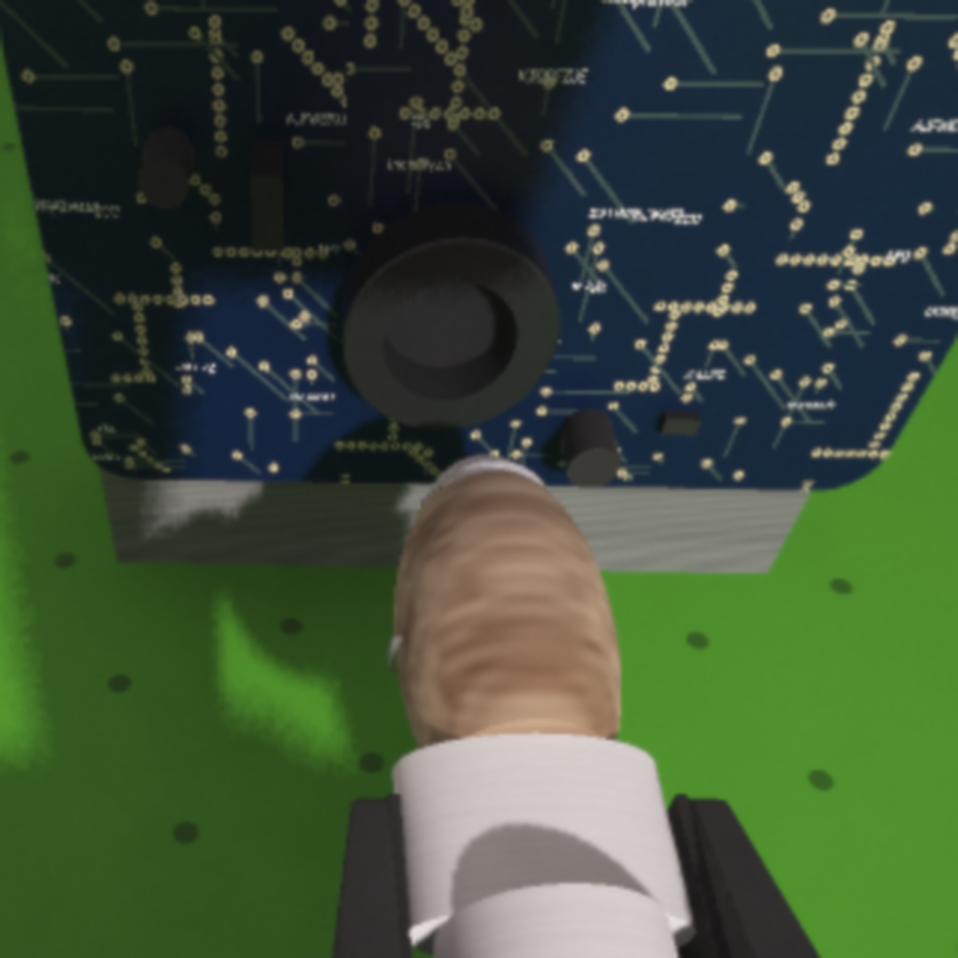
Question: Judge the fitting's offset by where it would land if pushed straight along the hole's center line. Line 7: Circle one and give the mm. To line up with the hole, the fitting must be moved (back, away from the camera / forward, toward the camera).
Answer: Forward, toward the camera, 11.4 mm

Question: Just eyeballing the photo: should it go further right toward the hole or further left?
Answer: It should go further left.

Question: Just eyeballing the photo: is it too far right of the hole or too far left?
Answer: It's too far right.

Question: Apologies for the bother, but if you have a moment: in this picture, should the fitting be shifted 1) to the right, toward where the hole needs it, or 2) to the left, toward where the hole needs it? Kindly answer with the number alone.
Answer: 2
